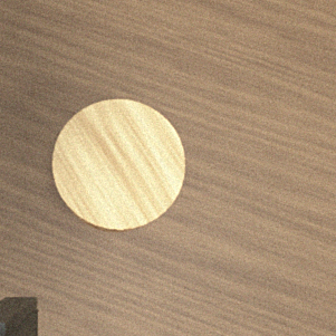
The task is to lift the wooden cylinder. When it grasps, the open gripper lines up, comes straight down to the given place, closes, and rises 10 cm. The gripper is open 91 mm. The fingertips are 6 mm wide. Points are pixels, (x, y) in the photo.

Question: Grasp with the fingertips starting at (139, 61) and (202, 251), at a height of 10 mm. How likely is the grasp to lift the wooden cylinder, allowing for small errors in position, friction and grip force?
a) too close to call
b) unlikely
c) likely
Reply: b
